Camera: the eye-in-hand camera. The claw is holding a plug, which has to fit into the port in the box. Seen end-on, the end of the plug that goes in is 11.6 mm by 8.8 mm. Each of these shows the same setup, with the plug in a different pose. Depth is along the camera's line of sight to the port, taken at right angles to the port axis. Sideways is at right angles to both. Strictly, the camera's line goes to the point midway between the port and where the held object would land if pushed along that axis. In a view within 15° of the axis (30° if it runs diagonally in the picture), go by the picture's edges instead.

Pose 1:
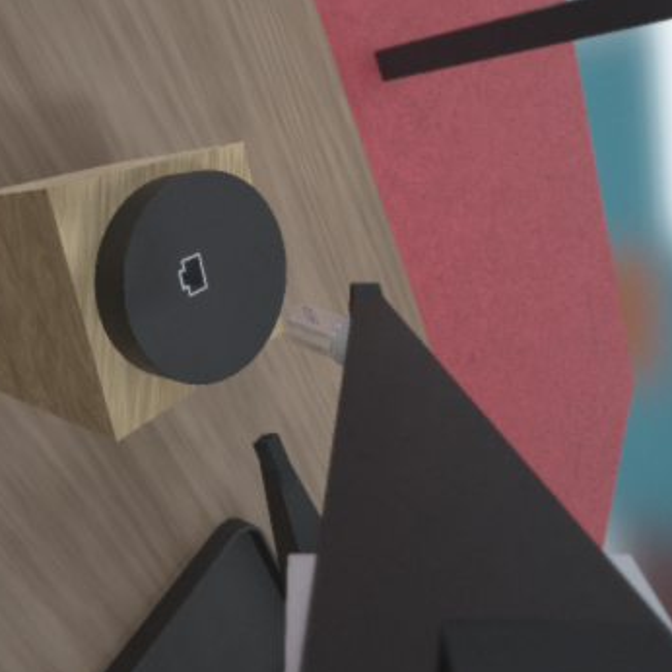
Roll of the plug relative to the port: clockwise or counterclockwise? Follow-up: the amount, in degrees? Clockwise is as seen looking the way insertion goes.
Counterclockwise, 28°
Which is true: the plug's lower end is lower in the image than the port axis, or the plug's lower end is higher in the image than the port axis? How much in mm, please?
Lower, 12.0 mm
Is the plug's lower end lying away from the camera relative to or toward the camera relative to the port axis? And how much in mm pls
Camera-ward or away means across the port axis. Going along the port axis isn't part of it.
Toward, 7.3 mm
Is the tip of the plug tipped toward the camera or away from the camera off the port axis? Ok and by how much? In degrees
Toward, 8°
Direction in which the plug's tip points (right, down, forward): [-0.82, -0.18, 0.55]

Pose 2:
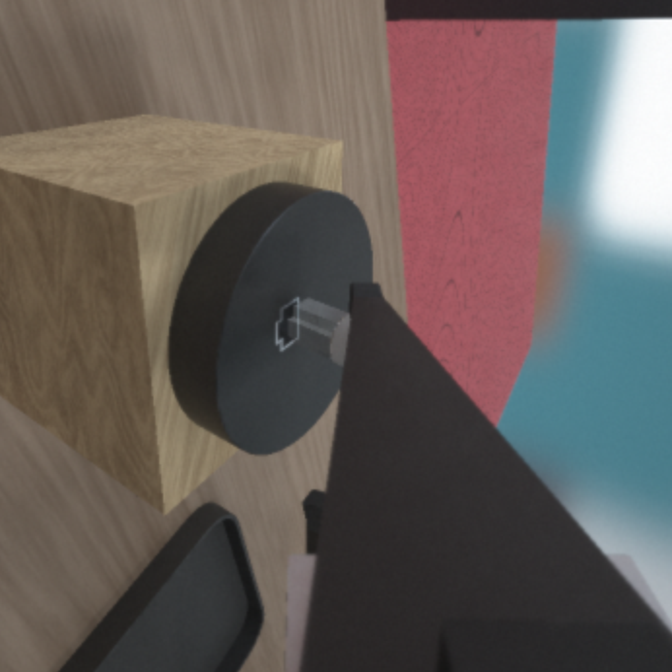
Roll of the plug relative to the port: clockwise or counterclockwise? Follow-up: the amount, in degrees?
Clockwise, 1°
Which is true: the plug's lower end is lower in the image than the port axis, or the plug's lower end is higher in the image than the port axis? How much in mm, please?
Higher, 2.0 mm
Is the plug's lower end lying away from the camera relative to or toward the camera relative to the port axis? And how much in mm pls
Away, 1.1 mm
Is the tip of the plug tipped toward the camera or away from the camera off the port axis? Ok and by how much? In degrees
Away, 3°
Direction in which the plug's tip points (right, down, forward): [-0.78, -0.20, 0.60]

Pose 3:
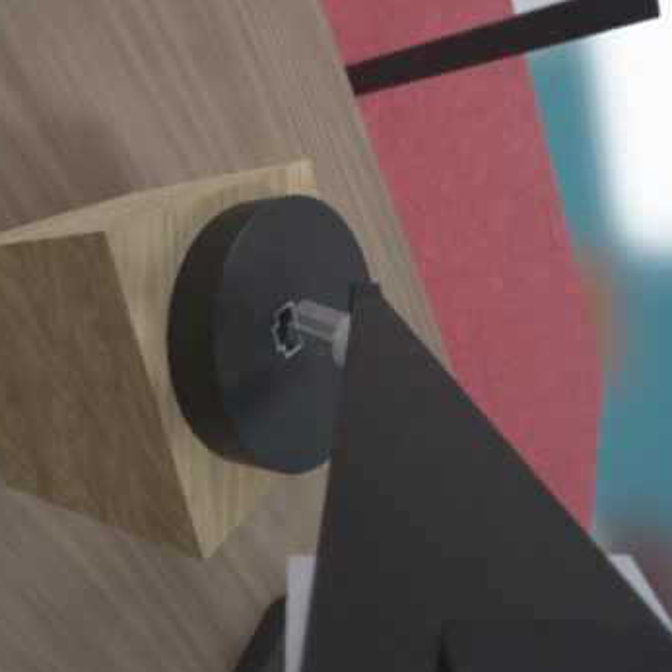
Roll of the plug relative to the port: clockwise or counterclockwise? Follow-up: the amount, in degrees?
Counterclockwise, 6°
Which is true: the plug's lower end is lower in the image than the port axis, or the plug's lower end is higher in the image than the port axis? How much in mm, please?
Higher, 2.1 mm
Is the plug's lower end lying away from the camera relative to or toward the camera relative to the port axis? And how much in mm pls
Away, 1.5 mm
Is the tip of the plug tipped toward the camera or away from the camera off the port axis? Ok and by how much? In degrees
Toward, 5°
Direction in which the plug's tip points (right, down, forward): [-0.82, -0.18, 0.55]

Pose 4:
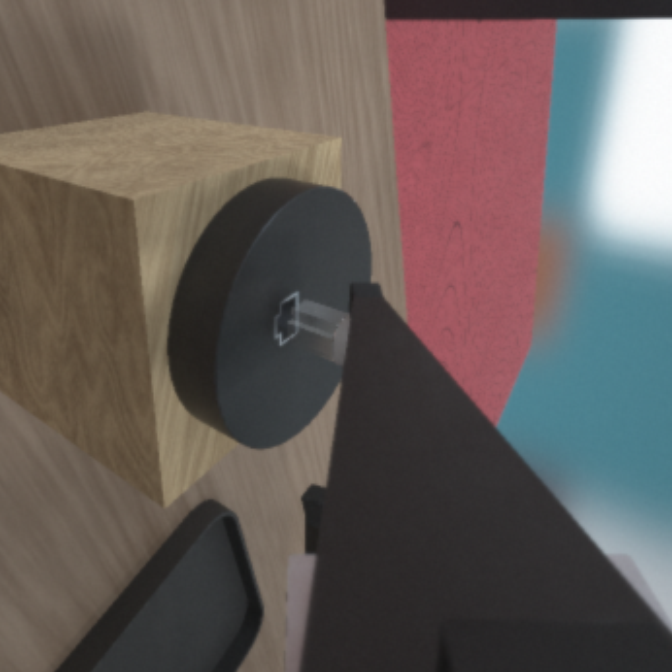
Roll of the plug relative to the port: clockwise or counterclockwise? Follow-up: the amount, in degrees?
0°
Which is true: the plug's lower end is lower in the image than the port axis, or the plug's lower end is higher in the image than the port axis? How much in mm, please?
0.0 mm
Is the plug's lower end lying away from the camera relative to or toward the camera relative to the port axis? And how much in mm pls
0.0 mm
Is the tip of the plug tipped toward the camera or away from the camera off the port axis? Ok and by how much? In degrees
0°
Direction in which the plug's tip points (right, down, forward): [-0.82, -0.18, 0.55]

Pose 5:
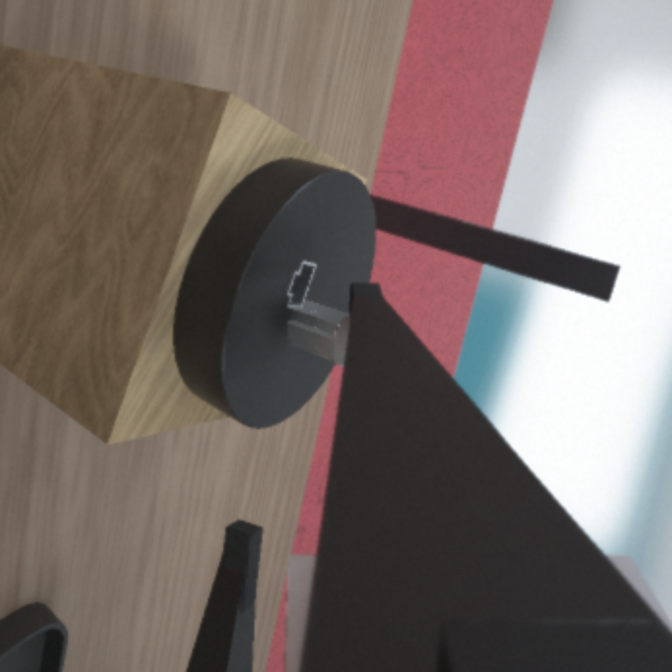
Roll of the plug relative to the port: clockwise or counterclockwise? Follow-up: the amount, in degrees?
Counterclockwise, 27°
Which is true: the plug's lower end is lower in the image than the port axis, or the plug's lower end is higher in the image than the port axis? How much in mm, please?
Lower, 10.0 mm
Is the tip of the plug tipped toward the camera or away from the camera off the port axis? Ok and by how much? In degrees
Away, 4°
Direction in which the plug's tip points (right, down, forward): [-0.82, -0.18, 0.55]

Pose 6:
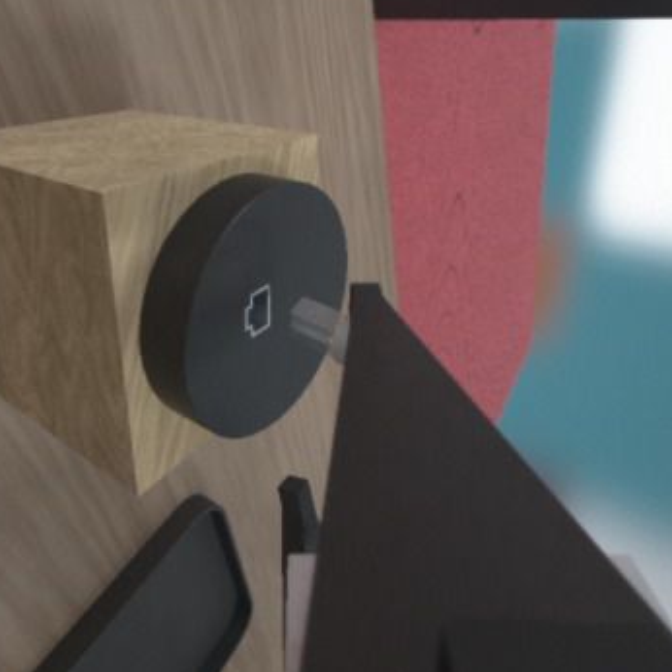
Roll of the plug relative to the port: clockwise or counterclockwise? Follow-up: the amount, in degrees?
Counterclockwise, 22°
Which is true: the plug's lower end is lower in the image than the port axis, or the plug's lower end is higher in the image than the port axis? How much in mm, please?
Higher, 2.0 mm
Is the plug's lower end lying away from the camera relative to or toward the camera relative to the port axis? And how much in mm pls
Away, 2.8 mm
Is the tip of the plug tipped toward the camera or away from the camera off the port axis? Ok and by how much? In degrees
Away, 3°
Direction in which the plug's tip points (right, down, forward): [-0.77, -0.22, 0.60]

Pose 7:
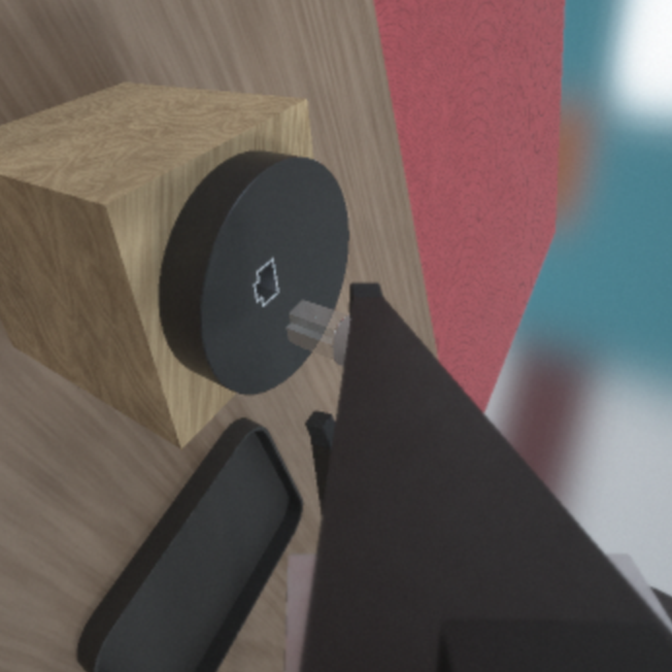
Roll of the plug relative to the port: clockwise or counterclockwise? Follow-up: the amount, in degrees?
Counterclockwise, 3°
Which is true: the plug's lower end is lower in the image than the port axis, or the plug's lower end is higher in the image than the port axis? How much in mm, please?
Lower, 8.0 mm
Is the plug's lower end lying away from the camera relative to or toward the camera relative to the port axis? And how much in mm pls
Toward, 7.7 mm
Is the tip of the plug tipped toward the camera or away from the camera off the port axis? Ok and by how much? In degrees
0°
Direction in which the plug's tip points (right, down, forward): [-0.81, -0.18, 0.55]

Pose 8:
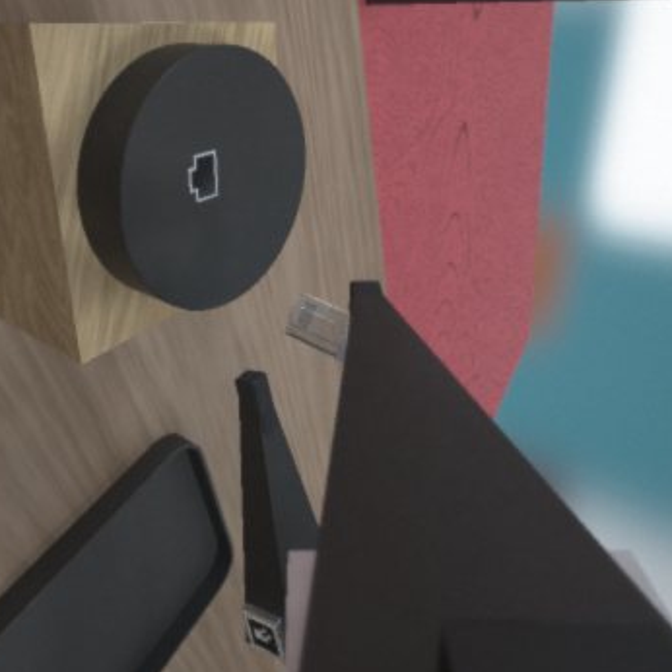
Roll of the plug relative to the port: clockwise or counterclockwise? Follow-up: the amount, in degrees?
Clockwise, 31°
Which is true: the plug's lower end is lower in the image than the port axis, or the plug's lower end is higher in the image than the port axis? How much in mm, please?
Lower, 29.9 mm
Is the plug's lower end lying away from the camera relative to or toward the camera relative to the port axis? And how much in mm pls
Away, 16.4 mm
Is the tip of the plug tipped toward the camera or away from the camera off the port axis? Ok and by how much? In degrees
Toward, 15°
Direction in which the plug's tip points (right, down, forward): [-0.88, -0.35, 0.32]
